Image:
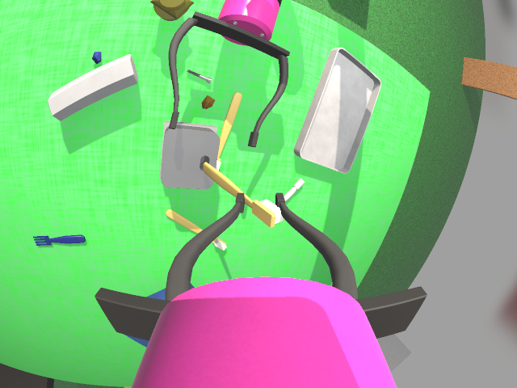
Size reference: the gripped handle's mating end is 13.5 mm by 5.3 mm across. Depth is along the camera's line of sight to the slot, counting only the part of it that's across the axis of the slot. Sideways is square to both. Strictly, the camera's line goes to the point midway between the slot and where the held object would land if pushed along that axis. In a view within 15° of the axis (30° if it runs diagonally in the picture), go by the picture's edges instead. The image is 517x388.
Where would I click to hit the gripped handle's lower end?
(204, 166)
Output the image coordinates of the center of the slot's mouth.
(204, 163)
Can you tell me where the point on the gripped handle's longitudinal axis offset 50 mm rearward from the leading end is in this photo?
(224, 182)
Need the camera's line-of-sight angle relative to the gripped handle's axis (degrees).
30 degrees
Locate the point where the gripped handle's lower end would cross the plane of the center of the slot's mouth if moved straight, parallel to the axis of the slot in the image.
(203, 164)
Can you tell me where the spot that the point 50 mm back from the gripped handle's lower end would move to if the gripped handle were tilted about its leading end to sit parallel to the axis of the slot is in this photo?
(212, 182)
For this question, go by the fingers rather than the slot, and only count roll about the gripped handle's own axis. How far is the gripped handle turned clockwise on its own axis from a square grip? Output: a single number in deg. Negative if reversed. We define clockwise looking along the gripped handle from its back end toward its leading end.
4
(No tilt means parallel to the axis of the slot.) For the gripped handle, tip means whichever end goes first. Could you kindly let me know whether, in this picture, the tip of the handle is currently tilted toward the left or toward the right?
The tip is tilted toward the left.
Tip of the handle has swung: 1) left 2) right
1
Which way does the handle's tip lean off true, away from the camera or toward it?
Toward
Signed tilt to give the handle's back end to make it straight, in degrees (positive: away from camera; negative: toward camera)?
-8°
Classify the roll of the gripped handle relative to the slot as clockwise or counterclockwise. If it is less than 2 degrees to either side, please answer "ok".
counterclockwise
